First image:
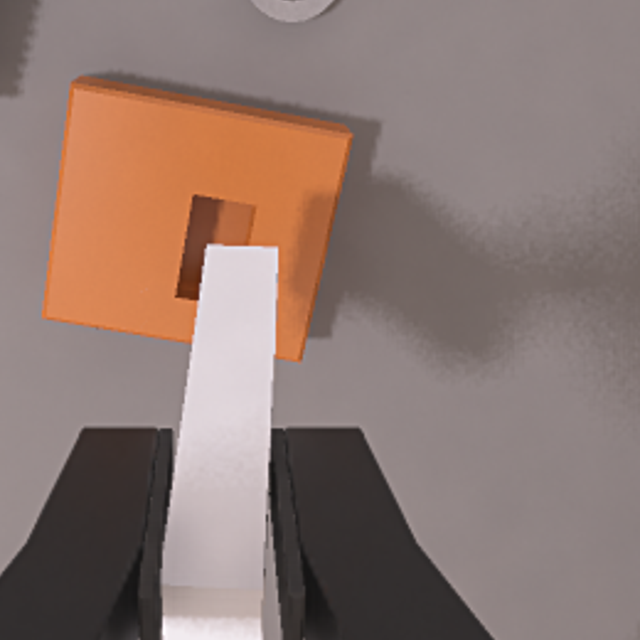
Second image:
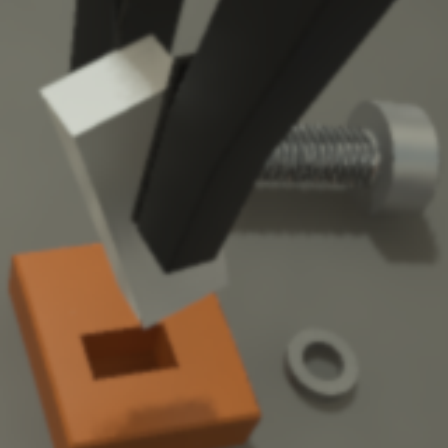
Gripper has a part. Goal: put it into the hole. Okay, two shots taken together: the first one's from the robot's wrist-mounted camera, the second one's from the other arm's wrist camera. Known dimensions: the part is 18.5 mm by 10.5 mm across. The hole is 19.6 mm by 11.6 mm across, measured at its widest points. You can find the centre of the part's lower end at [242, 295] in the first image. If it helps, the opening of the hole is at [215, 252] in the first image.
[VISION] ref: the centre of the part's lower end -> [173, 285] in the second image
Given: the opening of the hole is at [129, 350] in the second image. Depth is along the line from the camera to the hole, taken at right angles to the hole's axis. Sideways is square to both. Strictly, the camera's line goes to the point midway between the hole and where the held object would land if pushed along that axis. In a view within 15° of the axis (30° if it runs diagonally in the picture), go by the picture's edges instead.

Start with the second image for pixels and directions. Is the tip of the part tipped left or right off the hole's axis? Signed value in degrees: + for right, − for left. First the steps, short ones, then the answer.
Tip at [173, 285]
50 mm back along its center line: [124, 119]
If it were straight, that would be at [241, 97]
The difference has a component of 102.8 px left
At about 6.79 px/mm, that's 102.8 / 6.79 = 15.1 mm
Its back end leans asin(15.1 / 50) = 18° that way, so its tip points right
Answer: 18
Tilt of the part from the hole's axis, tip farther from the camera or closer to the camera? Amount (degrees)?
12° farther
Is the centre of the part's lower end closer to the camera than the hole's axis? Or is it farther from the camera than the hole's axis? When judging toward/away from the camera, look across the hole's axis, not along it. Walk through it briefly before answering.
The second image: tip at [173, 285], hole at [129, 350]
The first image: tip at [242, 295], hole at [215, 252]
Let g be the gap along the axis, d the offset away from the second image's camera, and s the offset to the right in the second image
s ≈ 3.9 mm
In the second image it looks 14.6 mm out along the axis: 0.55 g + 0.83 d - 0.01 s = 14.6
In the first image it looks 6.5 mm out along the axis: 0.26 g - 0.66 d - 0.7 s = 6.5
Solving: g = 29.9 mm, d = -2.2 mm
Answer: Closer
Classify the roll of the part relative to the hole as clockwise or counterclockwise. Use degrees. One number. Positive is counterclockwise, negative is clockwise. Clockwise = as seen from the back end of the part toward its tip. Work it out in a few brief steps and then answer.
Across its tip, its midline runs from [131, 308] to [215, 263]
Matched to the hole, that would run from [128, 301] to [219, 270]
So it's rolled about 10° counterclockwise
Answer: 10
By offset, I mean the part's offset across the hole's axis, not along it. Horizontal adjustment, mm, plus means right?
-3.9 mm
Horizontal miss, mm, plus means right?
3.9 mm
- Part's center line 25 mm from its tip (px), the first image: [232, 413]
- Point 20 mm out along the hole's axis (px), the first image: [214, 284]
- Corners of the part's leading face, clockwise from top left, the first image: [206, 245], [278, 247], [275, 342], [209, 340]
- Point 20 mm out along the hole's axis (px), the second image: [147, 298]
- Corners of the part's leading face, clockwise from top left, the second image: [118, 287], [202, 243], [229, 283], [144, 329]
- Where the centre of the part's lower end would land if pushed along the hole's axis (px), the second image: [143, 365]
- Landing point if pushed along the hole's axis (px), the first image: [239, 245]
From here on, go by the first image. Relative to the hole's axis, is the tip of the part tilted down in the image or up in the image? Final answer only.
Up
